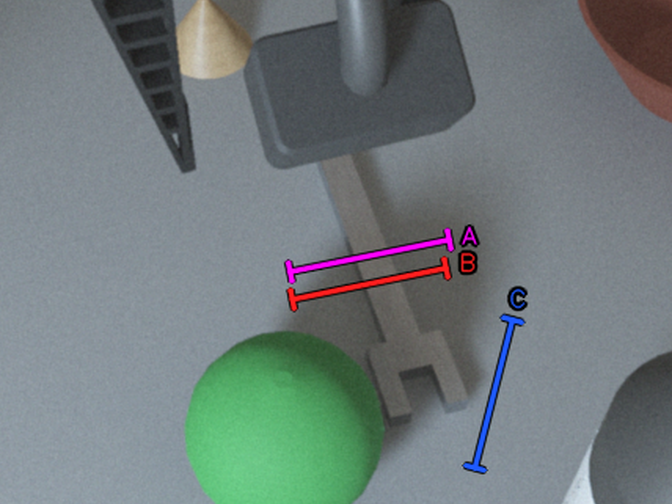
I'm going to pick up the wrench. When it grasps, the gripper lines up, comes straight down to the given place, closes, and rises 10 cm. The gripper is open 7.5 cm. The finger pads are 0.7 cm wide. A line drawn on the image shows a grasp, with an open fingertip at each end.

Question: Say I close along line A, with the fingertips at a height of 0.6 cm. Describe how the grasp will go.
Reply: It's held firmly, and lifts cleanly.
